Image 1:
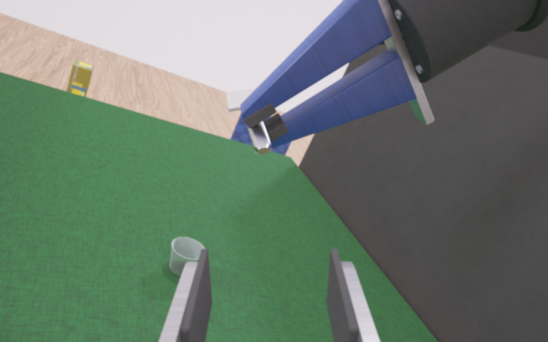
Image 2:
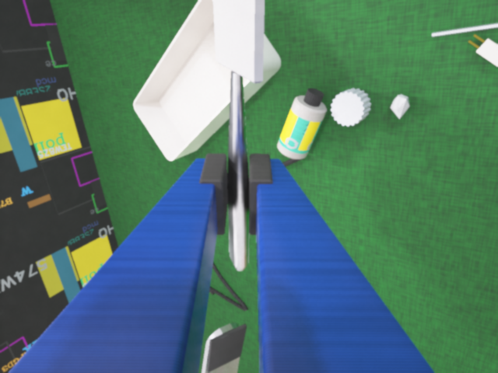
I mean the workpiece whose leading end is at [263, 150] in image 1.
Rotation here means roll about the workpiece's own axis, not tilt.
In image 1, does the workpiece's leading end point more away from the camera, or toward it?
Toward
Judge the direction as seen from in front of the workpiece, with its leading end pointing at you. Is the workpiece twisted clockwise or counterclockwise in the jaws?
Clockwise
